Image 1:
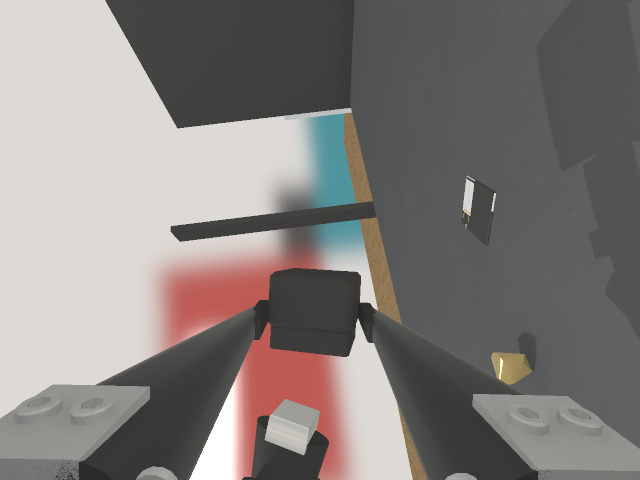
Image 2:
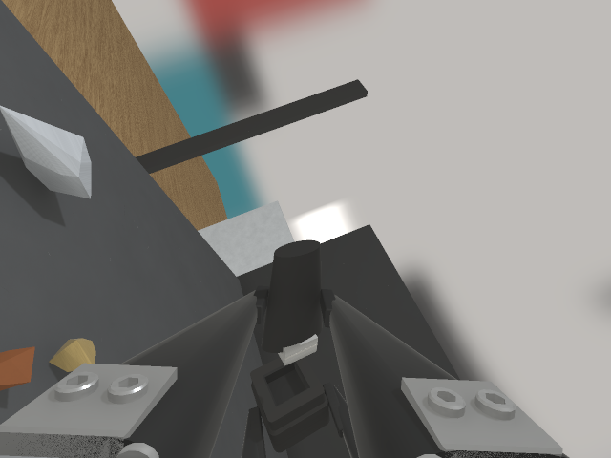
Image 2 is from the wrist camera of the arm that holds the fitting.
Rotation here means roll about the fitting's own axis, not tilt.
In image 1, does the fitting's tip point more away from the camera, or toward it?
toward
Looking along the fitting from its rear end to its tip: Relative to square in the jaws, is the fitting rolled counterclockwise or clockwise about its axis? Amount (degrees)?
30.9° counterclockwise
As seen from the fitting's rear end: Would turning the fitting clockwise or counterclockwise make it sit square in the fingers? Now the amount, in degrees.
30.9° clockwise
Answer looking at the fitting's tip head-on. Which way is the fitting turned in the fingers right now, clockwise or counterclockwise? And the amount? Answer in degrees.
30.9° clockwise
